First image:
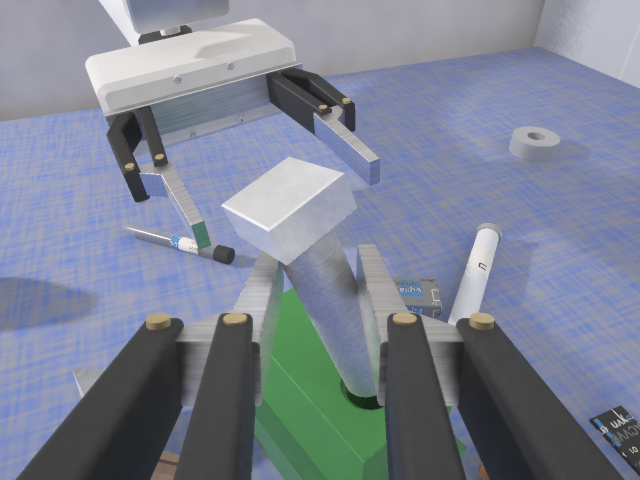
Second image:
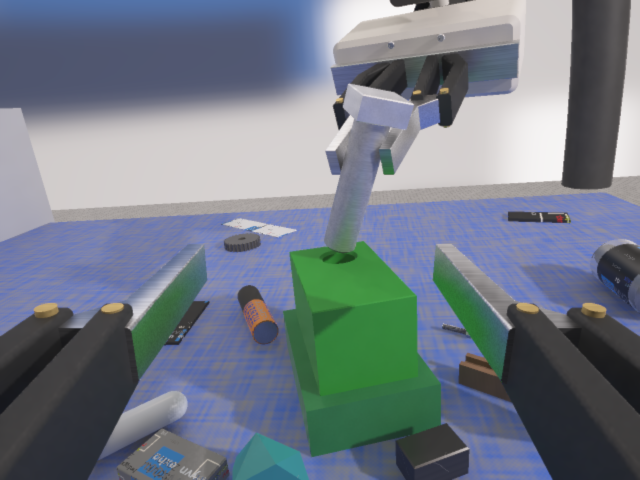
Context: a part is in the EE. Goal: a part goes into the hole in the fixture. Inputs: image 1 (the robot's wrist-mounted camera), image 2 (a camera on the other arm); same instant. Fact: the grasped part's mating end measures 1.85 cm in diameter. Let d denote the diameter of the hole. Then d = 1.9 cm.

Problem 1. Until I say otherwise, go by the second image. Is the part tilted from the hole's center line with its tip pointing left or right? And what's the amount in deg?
left, 16.9°

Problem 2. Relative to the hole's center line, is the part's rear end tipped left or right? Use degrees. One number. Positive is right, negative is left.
16.9

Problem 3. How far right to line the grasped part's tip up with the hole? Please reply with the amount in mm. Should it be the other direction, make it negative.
-1

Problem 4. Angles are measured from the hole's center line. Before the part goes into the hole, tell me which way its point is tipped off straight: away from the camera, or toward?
Away

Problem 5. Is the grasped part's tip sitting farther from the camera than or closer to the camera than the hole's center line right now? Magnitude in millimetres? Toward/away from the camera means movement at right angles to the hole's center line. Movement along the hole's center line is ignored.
farther, 1 mm
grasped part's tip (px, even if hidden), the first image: (370, 378)
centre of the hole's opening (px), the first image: (369, 384)
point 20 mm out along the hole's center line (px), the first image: (372, 351)
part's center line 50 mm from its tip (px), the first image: (325, 283)
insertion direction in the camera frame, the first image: [0.00, 0.78, 0.63]
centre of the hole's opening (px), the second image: (338, 256)
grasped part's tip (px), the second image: (338, 246)
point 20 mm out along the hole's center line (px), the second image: (335, 223)
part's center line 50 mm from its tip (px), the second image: (360, 164)
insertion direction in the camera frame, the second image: [0.08, 0.94, 0.32]
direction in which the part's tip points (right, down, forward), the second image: [-0.21, 0.86, 0.47]
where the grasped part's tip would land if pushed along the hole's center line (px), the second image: (339, 255)
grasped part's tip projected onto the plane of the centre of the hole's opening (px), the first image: (369, 387)

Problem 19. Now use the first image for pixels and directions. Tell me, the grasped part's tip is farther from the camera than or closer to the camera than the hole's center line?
closer
